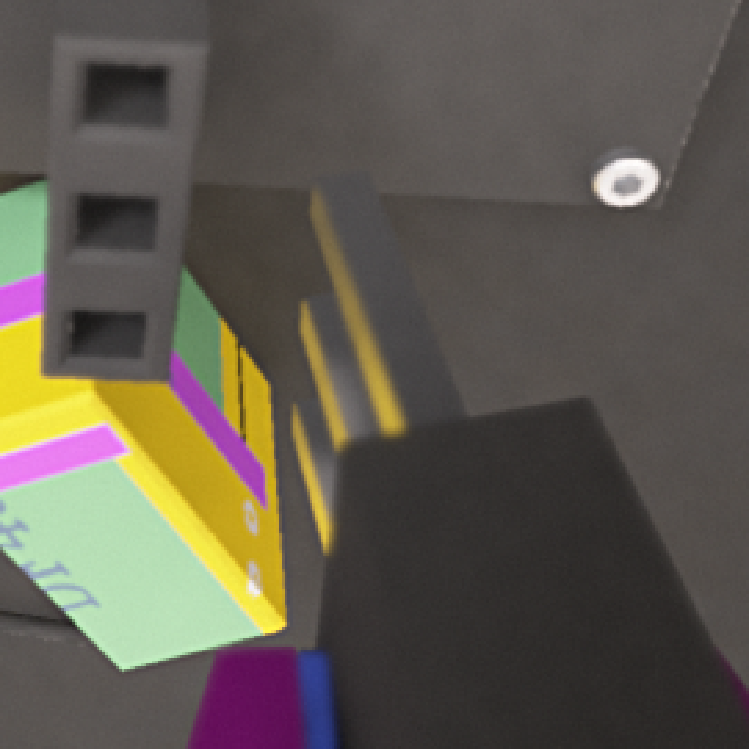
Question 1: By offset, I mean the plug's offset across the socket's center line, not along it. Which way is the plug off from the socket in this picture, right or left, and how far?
Right, 14.5 mm
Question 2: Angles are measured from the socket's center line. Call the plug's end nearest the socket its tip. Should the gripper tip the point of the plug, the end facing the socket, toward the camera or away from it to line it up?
Away from it
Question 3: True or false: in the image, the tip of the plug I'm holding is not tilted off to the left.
False
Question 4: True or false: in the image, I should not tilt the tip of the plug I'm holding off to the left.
True
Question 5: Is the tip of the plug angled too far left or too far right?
Too far left
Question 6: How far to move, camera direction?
6.4 mm toward the camera.
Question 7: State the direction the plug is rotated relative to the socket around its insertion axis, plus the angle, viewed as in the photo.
counterclockwise, 4°
